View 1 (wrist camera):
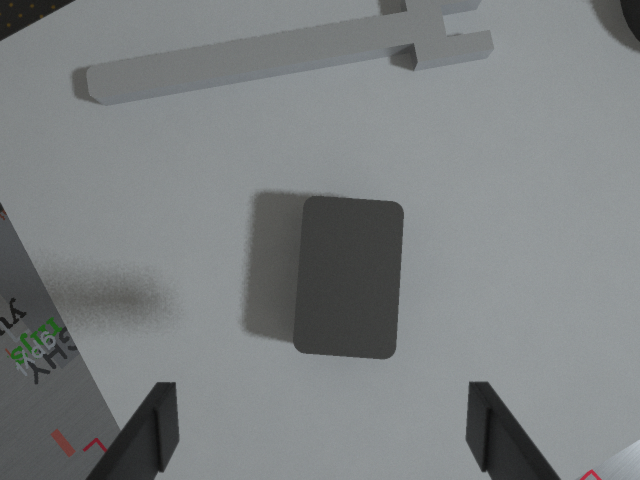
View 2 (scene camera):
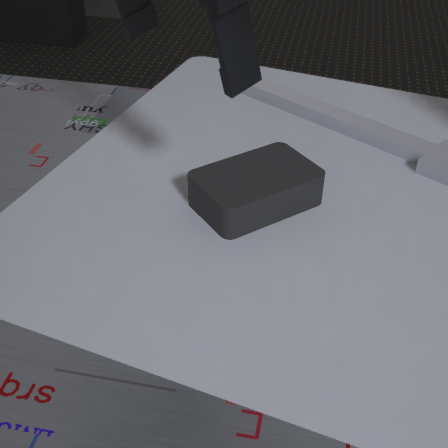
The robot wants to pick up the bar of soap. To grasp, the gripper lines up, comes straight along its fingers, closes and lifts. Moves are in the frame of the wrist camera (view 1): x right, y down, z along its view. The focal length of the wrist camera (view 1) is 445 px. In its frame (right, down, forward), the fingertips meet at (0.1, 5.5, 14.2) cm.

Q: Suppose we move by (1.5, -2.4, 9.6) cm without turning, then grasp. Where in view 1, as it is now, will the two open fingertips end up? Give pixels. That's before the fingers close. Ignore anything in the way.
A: (263, 297) and (436, 297)

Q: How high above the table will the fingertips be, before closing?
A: 1.7 cm

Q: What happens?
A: It's held firmly, and lifts cleanly.
